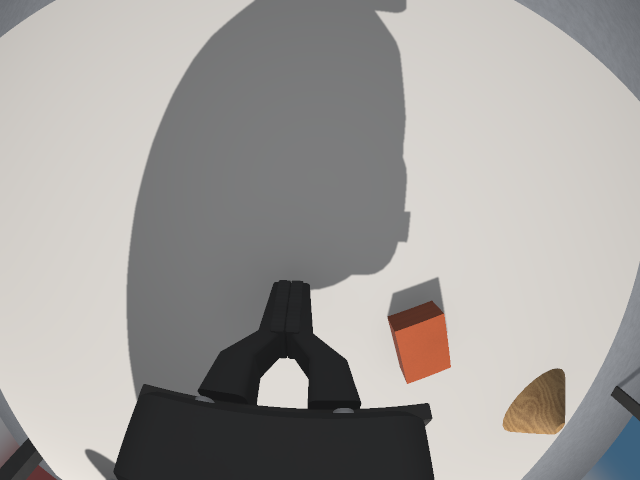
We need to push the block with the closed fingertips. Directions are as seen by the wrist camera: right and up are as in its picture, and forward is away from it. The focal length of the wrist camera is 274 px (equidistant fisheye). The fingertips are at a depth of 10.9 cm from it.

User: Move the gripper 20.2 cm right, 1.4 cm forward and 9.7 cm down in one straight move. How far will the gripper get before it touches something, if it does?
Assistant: About 3.9 cm
